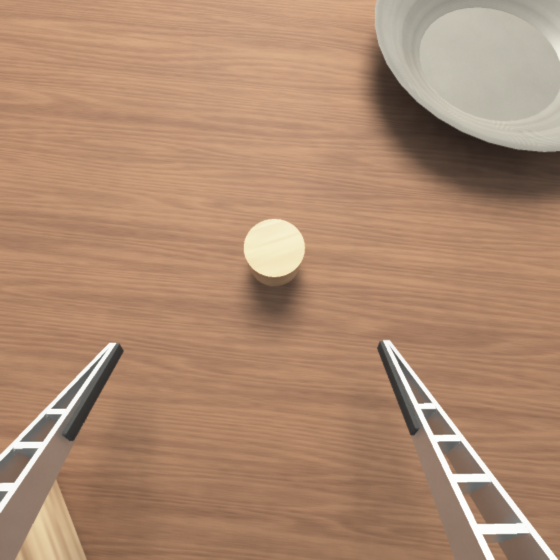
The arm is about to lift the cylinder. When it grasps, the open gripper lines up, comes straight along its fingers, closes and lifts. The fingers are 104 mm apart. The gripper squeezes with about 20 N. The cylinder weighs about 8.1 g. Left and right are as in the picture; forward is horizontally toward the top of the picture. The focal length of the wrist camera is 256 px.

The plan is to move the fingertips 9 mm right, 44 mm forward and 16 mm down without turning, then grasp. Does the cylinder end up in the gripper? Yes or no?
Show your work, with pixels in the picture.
Open fingertips: [170, 254] and [376, 253]
Their height above the table: 10 mm
Way in: clear.
The fingers overlap it by 19 mm from their tips.
Width at the pads: 27 mm
Once gripped, the pads press on it head-on.
Weight: about 8.1 g
Center of mass: [274, 254]
The pads can hold that.
Answer: Yes
